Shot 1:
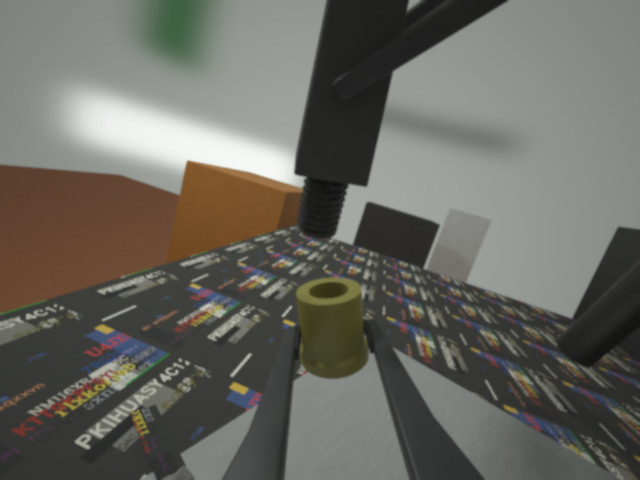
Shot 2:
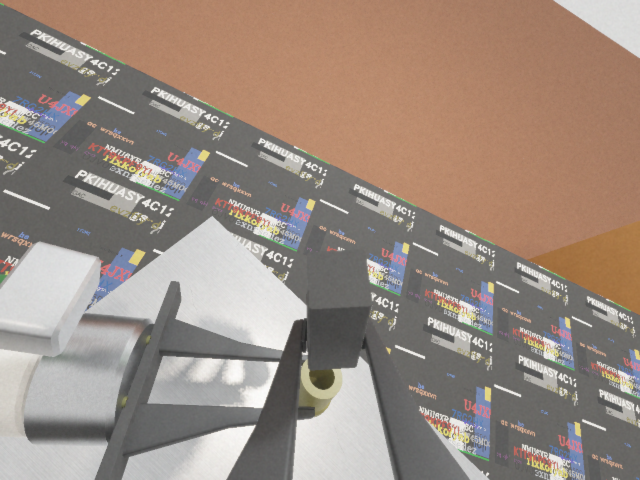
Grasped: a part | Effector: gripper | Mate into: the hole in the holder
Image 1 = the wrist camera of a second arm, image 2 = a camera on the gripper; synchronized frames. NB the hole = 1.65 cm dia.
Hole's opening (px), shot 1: (328,289)
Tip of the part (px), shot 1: (316,228)
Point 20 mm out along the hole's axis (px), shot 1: (324,243)
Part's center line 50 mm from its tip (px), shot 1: (347,83)
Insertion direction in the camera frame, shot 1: [0.09, 0.96, 0.25]
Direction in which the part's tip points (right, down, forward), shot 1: [-0.19, 0.84, 0.51]
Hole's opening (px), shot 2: (322,375)
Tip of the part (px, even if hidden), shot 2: (330,351)
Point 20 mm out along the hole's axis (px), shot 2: (332,361)
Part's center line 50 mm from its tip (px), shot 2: (332,330)
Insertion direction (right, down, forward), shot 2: [-0.28, 0.69, 0.67]
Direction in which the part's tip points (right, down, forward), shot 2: [0.01, 0.50, 0.87]
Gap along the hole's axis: 26.8 mm
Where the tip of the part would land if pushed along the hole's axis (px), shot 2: (316,371)
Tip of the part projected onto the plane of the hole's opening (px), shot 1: (322,293)

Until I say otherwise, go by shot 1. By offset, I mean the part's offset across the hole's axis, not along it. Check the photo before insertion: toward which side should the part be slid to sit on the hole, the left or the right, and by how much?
The right, 2.6 mm

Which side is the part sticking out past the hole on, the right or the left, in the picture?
left

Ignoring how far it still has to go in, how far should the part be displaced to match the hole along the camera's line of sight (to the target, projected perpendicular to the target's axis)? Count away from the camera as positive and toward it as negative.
+3.2 mm

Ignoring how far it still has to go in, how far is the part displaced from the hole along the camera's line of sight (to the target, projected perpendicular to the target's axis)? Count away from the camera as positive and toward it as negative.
-3.2 mm

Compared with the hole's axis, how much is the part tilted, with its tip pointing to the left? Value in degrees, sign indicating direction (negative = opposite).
15

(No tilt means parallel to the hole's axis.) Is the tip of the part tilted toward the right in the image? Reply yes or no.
no

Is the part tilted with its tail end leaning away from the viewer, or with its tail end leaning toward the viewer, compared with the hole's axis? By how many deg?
Toward, 18°

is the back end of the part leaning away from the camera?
no
